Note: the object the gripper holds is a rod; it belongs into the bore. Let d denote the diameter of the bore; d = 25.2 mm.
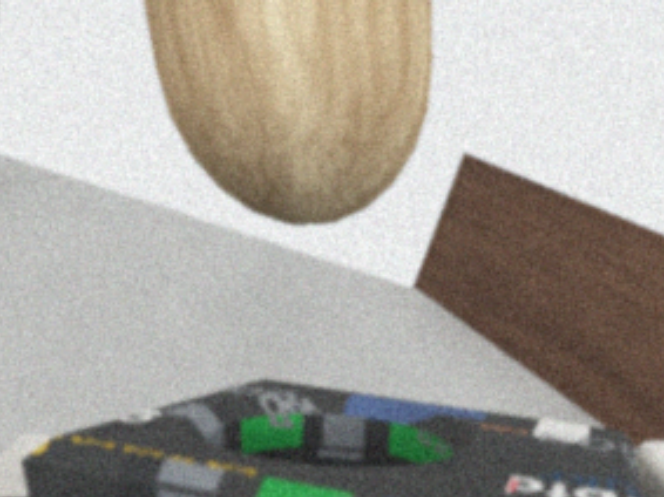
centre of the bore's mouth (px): x=333, y=423
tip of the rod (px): x=312, y=224
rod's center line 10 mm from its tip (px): x=299, y=93
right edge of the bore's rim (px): x=452, y=429
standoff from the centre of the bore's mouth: 18.1 mm
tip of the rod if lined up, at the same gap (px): x=340, y=224
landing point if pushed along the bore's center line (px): x=309, y=413
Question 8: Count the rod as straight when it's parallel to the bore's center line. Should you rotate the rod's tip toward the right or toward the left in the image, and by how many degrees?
Toward the left, 7°
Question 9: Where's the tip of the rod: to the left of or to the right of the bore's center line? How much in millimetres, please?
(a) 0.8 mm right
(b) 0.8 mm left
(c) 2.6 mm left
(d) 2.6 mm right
c
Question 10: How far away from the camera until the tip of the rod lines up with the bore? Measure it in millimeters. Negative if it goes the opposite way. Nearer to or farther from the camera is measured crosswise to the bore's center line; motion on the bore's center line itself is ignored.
-3.7
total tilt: 7°
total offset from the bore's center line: 4.5 mm
